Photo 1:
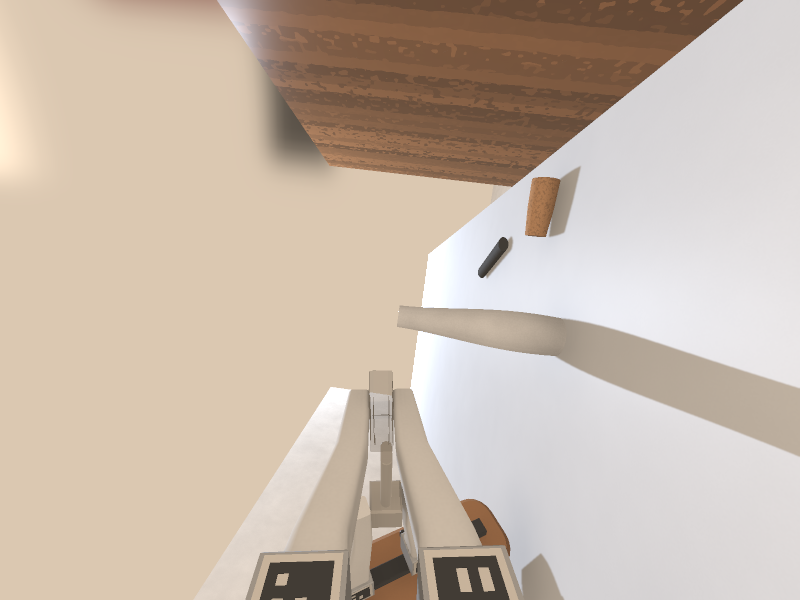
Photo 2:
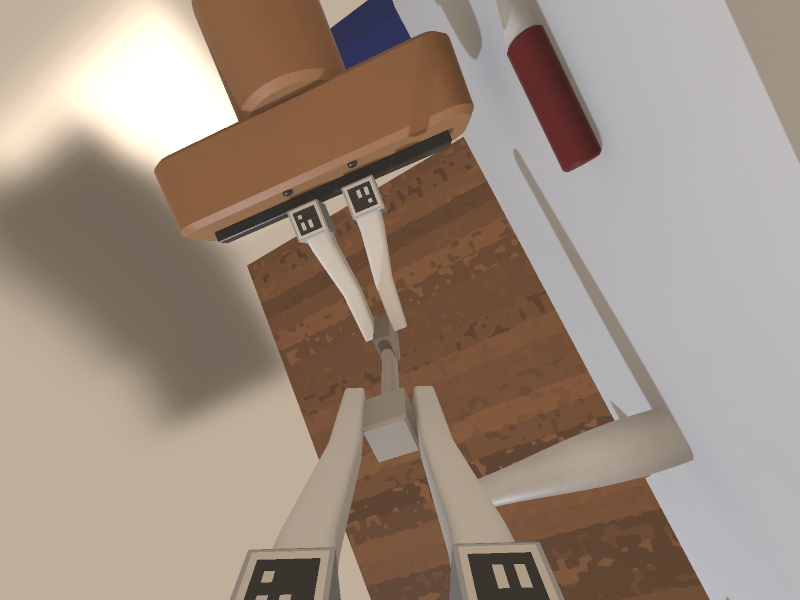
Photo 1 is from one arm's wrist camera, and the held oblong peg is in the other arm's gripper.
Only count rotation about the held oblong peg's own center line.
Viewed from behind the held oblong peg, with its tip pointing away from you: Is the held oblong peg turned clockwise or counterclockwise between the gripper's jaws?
Counterclockwise
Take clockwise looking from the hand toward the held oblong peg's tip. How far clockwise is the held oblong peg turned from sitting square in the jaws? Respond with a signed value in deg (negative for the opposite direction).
-20.3
